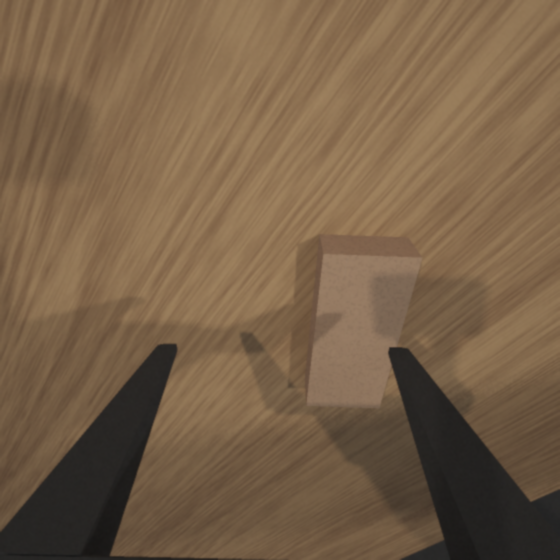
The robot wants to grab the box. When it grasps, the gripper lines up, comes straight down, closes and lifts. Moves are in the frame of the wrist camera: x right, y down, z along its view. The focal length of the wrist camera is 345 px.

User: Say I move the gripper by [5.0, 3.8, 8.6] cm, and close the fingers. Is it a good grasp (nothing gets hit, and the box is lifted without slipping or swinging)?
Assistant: Yes.
